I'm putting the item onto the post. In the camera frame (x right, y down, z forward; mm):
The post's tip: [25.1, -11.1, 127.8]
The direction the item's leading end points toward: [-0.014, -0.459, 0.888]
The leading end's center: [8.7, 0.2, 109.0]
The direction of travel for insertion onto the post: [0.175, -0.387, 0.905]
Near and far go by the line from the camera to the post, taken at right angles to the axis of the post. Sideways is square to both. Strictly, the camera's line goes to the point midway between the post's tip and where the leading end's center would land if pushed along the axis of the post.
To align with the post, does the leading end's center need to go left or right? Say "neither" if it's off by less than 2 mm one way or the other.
right

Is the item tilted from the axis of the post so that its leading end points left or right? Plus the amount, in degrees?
11.1 deg left

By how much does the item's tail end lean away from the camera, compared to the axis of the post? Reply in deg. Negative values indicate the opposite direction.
3.5

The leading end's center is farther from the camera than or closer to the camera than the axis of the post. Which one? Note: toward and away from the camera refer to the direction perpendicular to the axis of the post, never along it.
farther
